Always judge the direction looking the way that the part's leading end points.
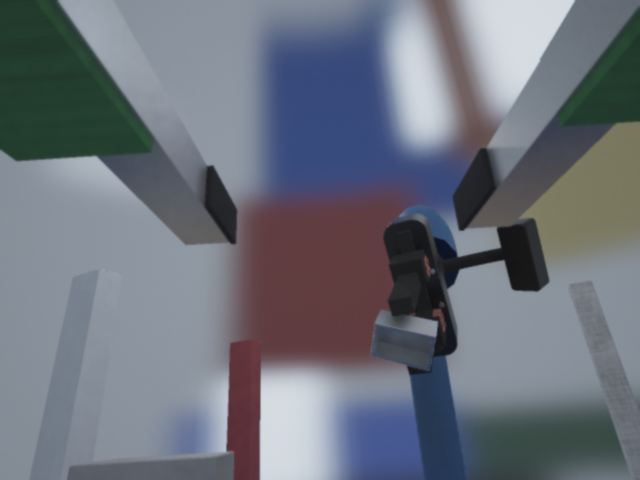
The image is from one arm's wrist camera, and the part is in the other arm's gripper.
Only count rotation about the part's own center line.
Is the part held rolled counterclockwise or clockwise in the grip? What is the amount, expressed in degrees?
Counterclockwise, 23 degrees
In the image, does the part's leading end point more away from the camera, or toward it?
Toward
